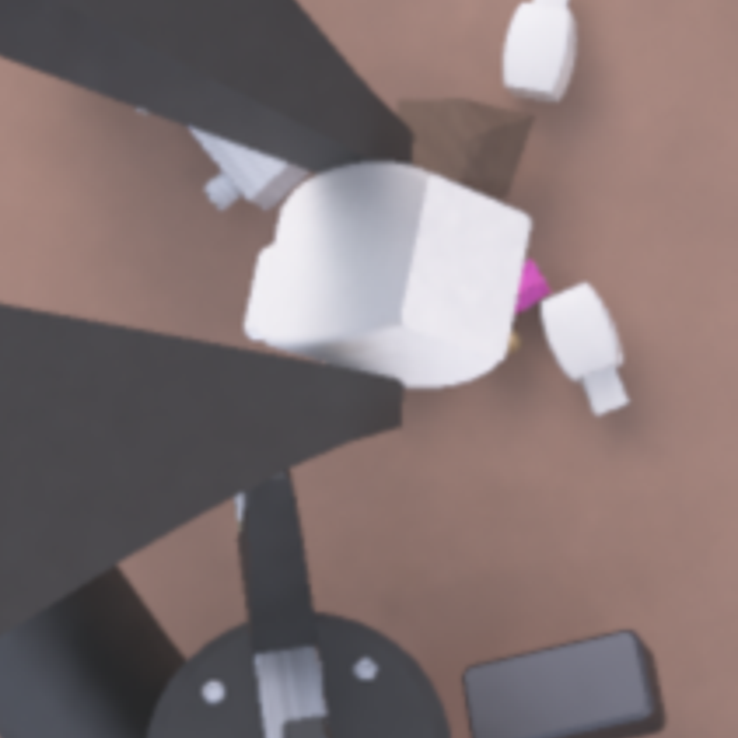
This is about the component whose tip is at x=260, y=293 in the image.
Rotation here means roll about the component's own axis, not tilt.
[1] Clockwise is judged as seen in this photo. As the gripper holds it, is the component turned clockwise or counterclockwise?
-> clockwise
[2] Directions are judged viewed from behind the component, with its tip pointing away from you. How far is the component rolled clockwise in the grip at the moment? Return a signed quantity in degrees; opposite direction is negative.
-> 11
